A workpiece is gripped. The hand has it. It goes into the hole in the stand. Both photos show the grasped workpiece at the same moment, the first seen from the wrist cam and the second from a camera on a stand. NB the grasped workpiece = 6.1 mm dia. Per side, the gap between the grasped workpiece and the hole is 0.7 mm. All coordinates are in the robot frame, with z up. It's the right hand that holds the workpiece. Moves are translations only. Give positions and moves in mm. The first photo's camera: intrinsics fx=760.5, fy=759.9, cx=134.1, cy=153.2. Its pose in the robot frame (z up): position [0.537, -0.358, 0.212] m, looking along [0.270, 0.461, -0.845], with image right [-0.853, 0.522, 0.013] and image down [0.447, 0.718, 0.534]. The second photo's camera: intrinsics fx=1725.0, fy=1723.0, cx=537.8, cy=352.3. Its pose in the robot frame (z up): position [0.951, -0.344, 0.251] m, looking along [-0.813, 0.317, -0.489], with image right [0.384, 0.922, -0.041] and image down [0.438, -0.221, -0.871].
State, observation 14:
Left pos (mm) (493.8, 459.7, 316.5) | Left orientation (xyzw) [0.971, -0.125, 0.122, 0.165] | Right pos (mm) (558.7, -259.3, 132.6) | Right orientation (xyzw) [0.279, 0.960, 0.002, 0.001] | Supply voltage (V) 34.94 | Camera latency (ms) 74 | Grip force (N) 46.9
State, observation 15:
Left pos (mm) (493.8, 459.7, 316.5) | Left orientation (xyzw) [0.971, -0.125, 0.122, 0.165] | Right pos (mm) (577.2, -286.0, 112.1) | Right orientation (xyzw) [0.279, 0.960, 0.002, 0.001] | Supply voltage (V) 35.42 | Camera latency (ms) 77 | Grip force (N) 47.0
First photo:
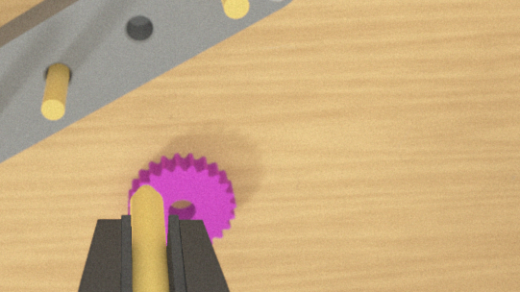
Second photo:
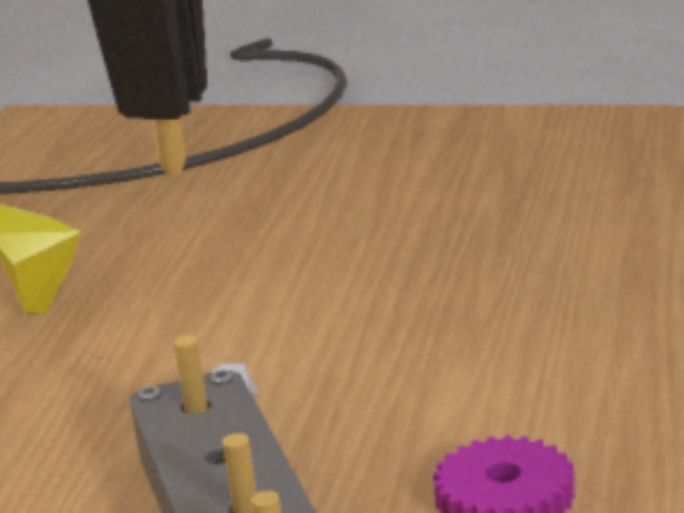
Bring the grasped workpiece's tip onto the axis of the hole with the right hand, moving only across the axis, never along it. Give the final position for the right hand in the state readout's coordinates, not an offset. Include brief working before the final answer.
Now at (577.2, -286.0, 112.1)
Move by (-0.1, 0.3, 0.0)
x: 577.2 - 0.1 = 577.1
y: -286.0 + 0.3 = -285.7
z: 112.1 + 0.0 = 112.1
Answer: (577.1, -285.7, 112.1)

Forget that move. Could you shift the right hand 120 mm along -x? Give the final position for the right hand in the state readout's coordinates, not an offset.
(457.2, -286.0, 112.1)
